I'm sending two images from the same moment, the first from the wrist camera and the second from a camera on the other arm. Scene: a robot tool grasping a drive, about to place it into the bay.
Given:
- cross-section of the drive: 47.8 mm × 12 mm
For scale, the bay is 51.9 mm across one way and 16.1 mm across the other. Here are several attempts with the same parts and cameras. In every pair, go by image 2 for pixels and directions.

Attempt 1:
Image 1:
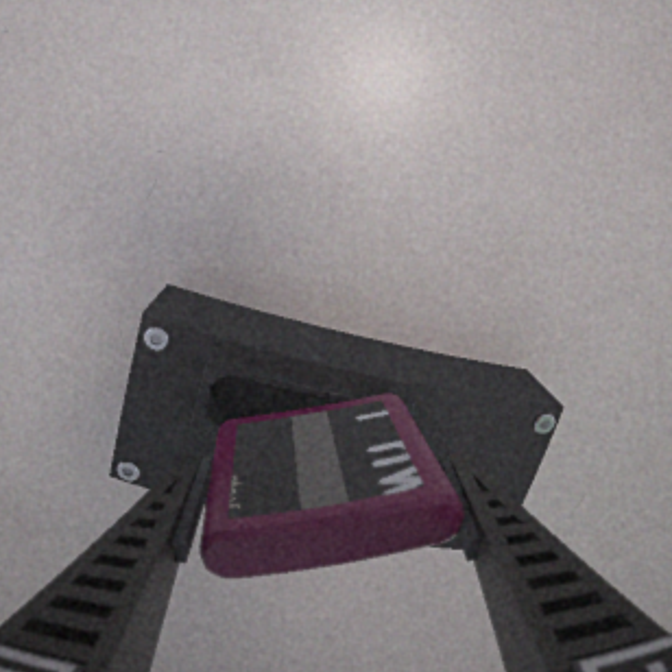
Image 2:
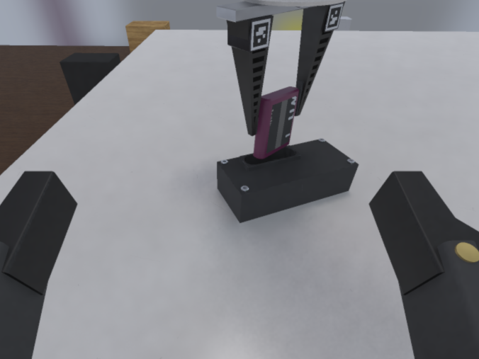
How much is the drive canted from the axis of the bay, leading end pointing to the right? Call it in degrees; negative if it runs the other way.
0

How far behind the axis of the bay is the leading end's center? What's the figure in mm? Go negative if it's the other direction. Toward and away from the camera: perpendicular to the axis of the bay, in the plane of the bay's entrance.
2.4

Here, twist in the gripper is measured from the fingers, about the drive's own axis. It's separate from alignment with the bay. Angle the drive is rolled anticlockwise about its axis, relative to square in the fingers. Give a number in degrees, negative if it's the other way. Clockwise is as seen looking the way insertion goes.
8

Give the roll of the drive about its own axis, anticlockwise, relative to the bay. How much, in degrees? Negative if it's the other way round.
24

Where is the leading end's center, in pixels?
[271, 150]

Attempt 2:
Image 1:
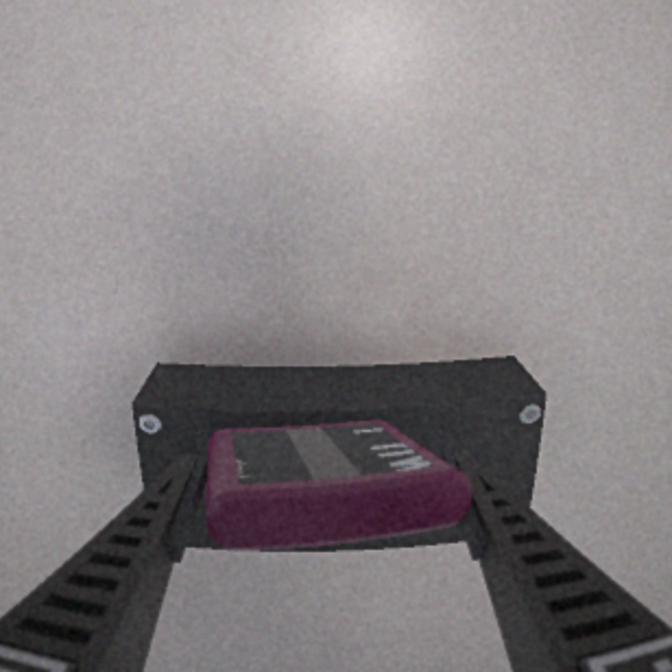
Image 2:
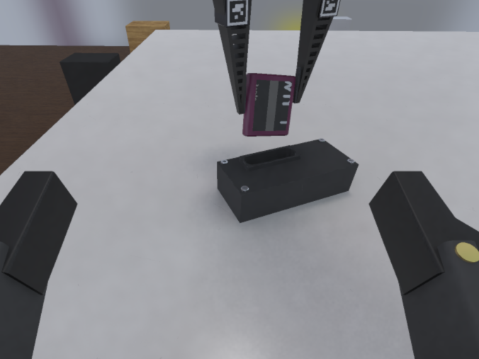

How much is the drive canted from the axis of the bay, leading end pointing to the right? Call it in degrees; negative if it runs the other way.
1

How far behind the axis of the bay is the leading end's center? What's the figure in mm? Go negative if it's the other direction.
13.3

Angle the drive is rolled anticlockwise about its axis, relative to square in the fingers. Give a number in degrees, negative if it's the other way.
2

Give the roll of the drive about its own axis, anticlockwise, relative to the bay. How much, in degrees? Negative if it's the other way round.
0

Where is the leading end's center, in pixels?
[265, 135]

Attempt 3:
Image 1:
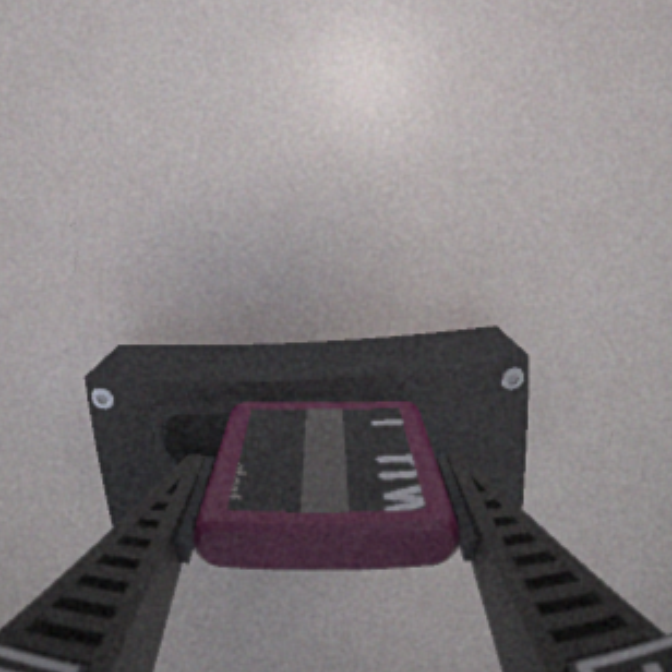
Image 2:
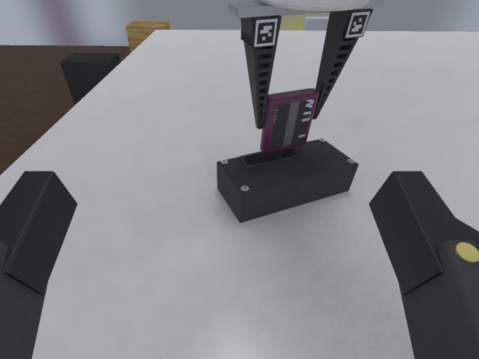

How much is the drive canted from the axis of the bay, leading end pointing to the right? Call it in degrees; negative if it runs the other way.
-1

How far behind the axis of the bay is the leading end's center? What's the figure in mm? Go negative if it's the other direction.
15.4

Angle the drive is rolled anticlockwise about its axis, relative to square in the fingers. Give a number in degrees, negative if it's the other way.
0

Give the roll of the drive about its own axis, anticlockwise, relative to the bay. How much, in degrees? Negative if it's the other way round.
-3

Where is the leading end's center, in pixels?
[283, 146]

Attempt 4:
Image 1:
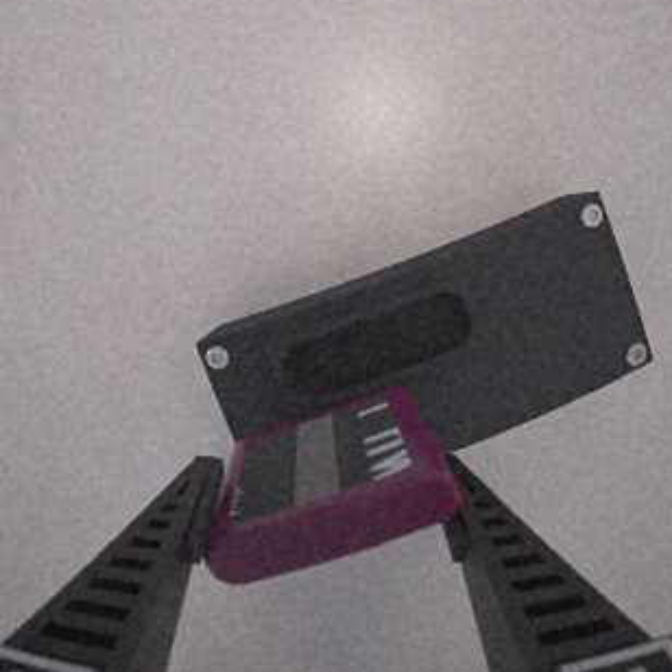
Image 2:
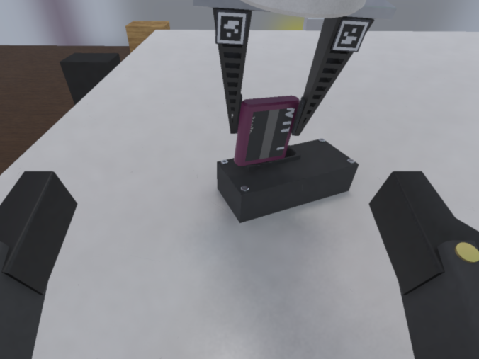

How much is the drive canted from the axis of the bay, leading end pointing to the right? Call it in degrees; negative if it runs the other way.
-5

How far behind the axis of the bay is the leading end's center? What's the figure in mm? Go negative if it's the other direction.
-23.3

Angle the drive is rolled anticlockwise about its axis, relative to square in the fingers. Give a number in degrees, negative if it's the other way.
20

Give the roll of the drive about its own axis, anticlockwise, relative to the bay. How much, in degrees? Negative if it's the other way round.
1

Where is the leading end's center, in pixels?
[259, 159]
